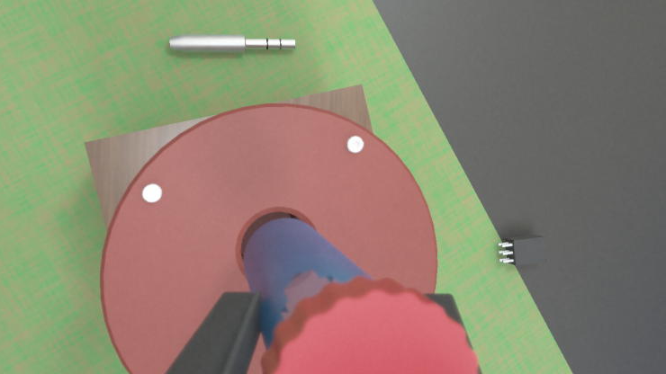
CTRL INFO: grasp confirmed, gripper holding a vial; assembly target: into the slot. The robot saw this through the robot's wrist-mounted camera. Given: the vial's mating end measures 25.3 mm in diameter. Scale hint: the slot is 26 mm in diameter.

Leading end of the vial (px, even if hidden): [284, 257]
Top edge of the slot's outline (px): [278, 212]
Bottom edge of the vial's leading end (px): [284, 294]
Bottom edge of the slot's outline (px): [278, 285]
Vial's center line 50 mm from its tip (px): [309, 297]
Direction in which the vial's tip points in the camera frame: [-0.28, 0.00, 0.96]
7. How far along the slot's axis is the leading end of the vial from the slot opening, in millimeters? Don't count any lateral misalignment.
Hard to tell when looking along the axis: roughly 7 to 30 mm. A side view would help.
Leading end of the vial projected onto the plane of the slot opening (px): [274, 246]
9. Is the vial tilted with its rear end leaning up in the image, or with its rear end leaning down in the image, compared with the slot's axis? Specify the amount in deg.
Down, 1°
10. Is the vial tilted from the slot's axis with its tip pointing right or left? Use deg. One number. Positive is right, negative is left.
1
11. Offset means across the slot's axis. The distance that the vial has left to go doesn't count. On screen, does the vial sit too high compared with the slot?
Yes
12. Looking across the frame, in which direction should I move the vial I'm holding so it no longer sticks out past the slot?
To the right.
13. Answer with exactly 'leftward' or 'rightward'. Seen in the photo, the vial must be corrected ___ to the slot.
rightward
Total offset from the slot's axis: 1.7 mm
